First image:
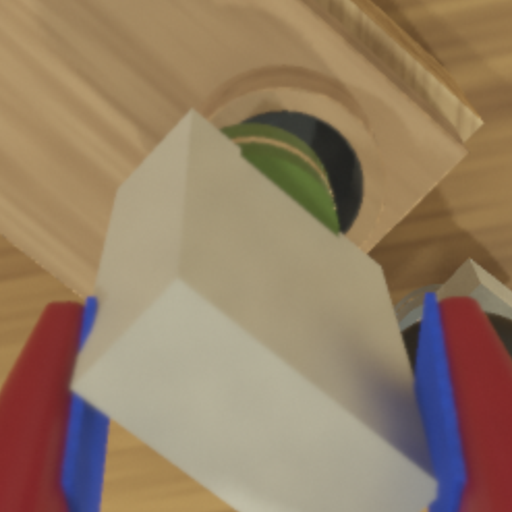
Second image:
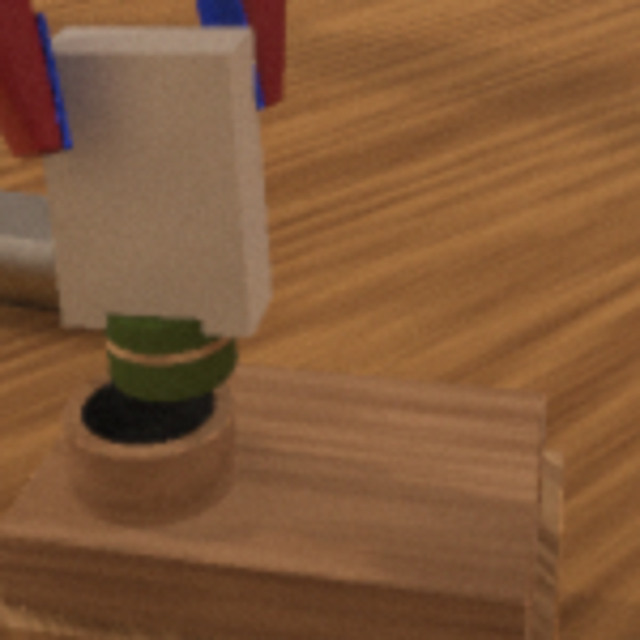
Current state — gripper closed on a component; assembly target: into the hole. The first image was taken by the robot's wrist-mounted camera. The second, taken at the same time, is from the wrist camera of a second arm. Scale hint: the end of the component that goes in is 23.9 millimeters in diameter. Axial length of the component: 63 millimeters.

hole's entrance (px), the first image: (282, 188)
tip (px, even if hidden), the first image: (249, 197)
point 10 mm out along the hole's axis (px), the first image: (285, 211)
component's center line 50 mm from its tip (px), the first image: (258, 371)
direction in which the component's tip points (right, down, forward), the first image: [-0.02, -0.36, 0.93]
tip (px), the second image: (174, 368)
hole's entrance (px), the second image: (148, 406)
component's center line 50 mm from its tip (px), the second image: (149, 112)
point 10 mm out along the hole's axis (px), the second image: (144, 358)
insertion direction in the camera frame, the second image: [0.04, 0.96, 0.29]
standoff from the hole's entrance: 0.007 m
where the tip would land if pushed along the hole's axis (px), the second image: (176, 401)
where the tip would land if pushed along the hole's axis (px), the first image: (249, 181)
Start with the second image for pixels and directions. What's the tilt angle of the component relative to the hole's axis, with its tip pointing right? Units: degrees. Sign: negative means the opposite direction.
1
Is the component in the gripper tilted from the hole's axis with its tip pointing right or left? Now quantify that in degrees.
right, 1°
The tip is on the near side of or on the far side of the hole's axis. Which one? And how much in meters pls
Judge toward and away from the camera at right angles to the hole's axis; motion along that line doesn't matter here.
far side, 0.001 m
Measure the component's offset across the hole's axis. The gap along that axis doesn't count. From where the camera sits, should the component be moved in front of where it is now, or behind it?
in front
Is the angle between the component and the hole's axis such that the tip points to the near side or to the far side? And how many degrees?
near side, 1°
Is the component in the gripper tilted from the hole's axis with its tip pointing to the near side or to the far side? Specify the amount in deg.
near side, 1°
